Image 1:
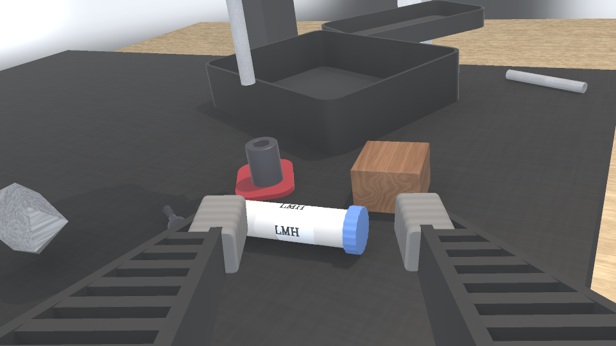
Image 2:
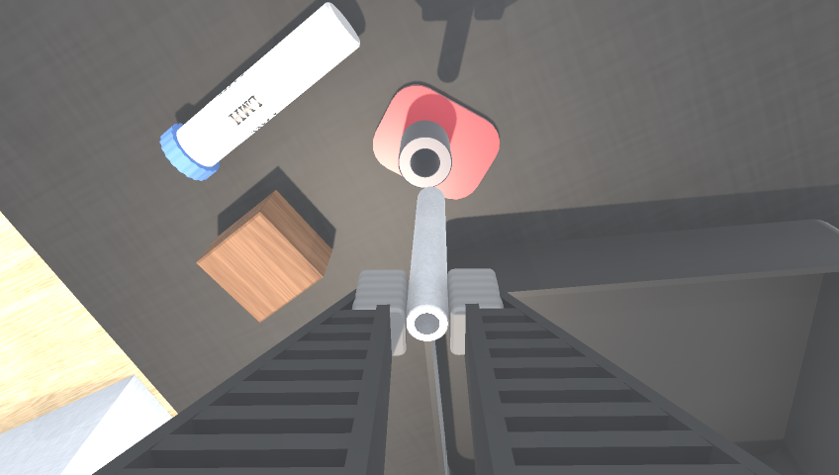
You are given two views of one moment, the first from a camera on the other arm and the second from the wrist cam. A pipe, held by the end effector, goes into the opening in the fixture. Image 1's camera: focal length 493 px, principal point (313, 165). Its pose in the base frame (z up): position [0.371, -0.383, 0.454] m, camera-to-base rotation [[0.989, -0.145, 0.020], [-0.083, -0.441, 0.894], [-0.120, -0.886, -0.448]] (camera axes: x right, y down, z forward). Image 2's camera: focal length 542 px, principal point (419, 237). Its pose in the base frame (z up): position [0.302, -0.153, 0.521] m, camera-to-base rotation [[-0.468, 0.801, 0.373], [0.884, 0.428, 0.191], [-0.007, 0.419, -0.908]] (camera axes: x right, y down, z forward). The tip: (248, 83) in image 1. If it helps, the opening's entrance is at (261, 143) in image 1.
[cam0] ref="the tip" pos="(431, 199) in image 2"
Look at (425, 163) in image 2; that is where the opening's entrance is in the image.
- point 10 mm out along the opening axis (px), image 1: (258, 126)
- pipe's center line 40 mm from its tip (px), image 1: (234, 6)
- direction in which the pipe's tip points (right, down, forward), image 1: [0.11, 0.88, 0.47]
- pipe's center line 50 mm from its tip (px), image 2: (428, 290)
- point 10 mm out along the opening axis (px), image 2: (425, 172)
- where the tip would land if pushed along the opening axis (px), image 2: (429, 162)
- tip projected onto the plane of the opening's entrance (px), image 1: (259, 142)

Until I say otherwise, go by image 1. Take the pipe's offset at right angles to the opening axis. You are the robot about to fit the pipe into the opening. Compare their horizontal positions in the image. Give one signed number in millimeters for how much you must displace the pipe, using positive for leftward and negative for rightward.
-0.8 mm

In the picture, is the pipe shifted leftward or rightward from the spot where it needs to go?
It's shifted leftward.

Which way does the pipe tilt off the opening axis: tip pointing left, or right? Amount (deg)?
0 degrees

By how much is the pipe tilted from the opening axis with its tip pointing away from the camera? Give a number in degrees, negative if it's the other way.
1

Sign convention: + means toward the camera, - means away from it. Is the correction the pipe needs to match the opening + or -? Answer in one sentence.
The correction is +.

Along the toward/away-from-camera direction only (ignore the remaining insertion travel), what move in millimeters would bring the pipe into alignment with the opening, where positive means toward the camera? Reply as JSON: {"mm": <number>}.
{"mm": 1.4}

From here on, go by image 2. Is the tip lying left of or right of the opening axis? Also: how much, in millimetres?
right, 1.6 mm

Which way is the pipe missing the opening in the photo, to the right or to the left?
It's missing it to the right.
